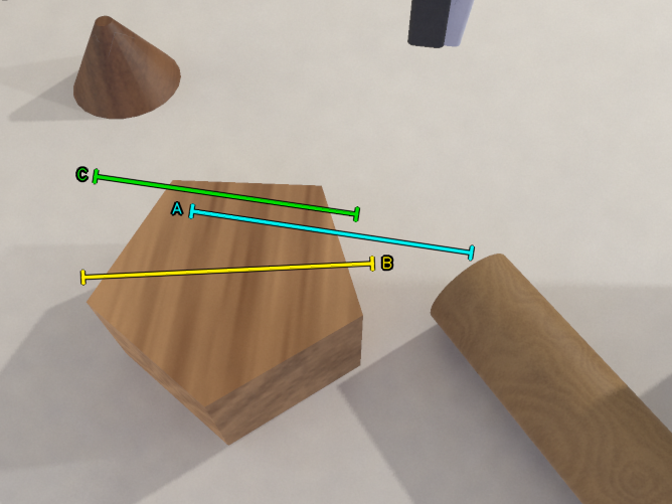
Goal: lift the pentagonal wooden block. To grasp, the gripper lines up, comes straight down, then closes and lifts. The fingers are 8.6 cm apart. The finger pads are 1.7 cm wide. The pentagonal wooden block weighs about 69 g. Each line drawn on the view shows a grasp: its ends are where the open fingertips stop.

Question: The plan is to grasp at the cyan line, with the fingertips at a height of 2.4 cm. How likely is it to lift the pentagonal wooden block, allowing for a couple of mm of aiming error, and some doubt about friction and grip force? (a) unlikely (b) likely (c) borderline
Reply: a
